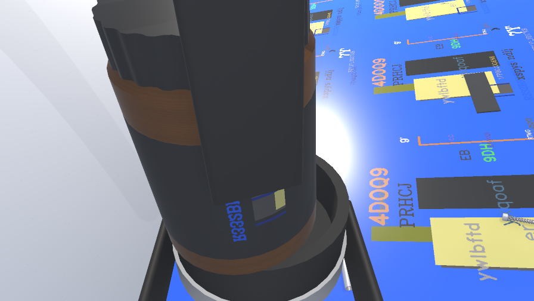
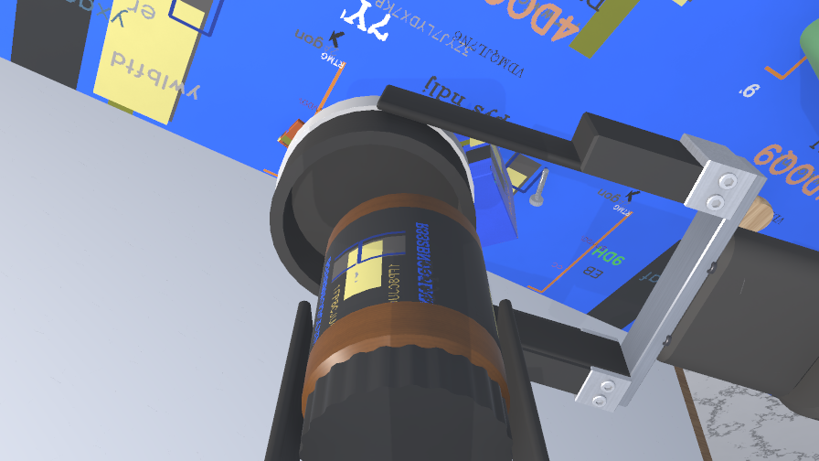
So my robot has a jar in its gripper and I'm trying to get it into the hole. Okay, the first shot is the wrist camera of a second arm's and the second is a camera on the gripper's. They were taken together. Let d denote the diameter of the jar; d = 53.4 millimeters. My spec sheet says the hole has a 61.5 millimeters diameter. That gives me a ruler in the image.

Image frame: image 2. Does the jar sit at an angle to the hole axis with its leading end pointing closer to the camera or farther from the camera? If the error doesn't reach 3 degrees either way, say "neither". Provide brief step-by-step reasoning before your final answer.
If it were straight, the jar would be seen about 32° from end-on
It's seen about 37° from end-on
Its tail end leans 37 - 32 = 5° farther from the camera, so its leading end points closer to the camera
=> Closer

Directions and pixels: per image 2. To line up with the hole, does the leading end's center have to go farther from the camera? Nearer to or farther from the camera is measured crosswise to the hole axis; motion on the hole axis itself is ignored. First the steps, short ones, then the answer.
Image 2: leading end at (404, 256), hole at (373, 228)
Image 1: leading end at (242, 213), hole at (259, 194)
Let g be the gap along the axis, d the offset away from image 2's camera, and s the offset to the right in image 2
s ≈ 10.9 mm
In image 2 it looks 8.7 mm out along the axis: 0.49 g + 0.87 d - 0.05 s = 8.7
In image 1 it looks -6.8 mm out along the axis: 0.71 g - 0.16 d - 0.68 s = -6.8
Solving: g = 2.9 mm, d = 9.0 mm
=> No

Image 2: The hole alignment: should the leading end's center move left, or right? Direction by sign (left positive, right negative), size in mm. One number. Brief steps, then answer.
Leading end at (404, 256), hole at (373, 228)
Gap along the axis ≈ 2.9 mm
Pushed straight in, it lands at (404, 252)
Its miss has a component of 31.5 px right
Scale that way ≈ 2.9 px/mm
Offset = 31.5 / 2.9 = 10.9 mm
=> 10.9
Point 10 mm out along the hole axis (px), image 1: (258, 175)
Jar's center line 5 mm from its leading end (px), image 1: (240, 204)
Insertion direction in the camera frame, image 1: [0.00, 0.78, 0.62]
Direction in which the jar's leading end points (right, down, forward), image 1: [0.08, 0.76, 0.64]
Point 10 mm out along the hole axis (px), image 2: (372, 243)
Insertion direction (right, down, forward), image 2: [-0.01, -0.49, 0.87]
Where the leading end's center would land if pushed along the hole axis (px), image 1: (242, 218)
